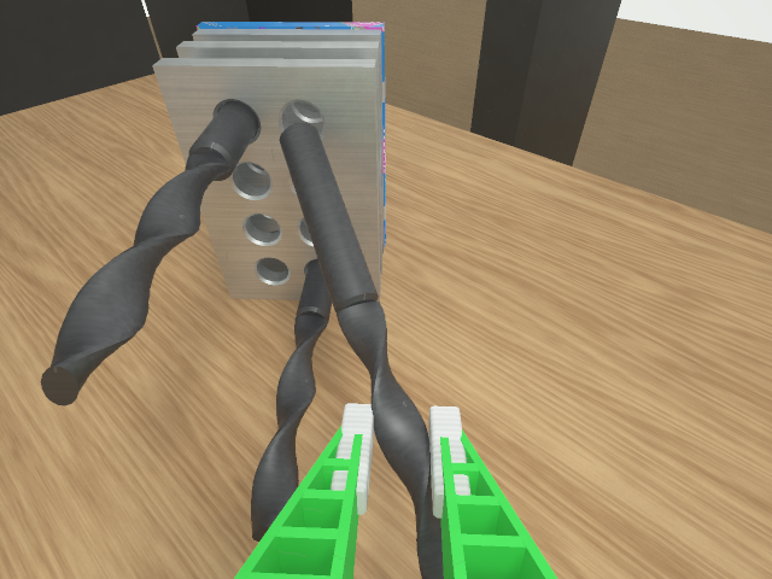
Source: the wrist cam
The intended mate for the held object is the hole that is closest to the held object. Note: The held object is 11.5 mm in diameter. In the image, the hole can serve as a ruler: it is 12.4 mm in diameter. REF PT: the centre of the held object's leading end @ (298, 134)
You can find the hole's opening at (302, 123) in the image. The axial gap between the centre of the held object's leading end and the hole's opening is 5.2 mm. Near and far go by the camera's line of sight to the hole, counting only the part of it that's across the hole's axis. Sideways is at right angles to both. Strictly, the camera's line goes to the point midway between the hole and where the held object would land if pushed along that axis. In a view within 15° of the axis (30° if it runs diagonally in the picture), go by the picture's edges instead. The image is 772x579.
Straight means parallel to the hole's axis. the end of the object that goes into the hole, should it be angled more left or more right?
right
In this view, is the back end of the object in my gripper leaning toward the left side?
No
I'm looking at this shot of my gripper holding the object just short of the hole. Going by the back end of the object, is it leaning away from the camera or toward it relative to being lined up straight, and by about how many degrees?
Away from the camera, 13°
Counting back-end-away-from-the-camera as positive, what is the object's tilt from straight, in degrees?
13 degrees
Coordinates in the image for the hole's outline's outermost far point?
(294, 141)
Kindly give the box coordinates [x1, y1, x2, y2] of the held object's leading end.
[282, 122, 313, 145]
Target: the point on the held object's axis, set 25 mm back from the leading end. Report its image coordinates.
(322, 205)
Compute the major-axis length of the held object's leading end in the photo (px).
32
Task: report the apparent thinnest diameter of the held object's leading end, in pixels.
22
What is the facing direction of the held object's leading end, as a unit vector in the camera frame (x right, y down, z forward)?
[-0.33, -0.88, 0.34]
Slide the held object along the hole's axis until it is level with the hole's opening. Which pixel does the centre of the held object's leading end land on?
(301, 127)
